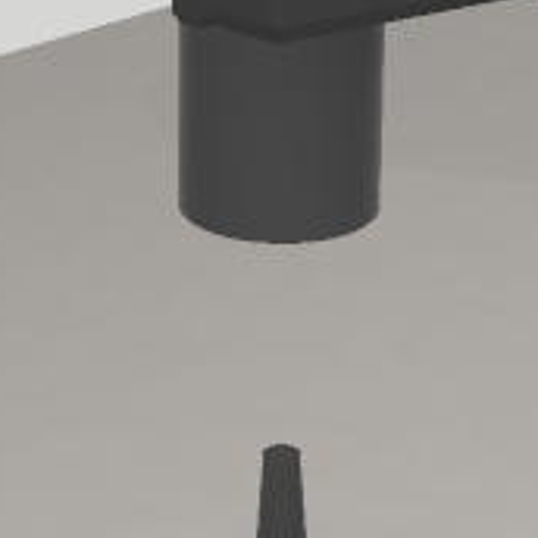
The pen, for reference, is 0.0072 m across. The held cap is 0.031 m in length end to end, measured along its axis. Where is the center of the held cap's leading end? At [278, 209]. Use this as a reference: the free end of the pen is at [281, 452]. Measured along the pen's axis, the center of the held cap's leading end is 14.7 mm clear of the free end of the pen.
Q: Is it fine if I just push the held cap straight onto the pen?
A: Yes. It's lined up and straight, so slide it straight on.
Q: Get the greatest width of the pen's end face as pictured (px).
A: 37
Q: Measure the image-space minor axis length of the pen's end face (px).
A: 17
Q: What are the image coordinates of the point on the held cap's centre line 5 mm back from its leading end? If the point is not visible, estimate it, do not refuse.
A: [280, 125]
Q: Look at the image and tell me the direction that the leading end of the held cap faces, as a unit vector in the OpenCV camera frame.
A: [-0.02, 0.98, 0.19]
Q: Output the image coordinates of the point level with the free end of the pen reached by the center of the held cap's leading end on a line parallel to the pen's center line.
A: [278, 451]
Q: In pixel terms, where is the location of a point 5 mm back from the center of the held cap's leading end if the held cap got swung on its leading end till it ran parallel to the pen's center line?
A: [278, 124]
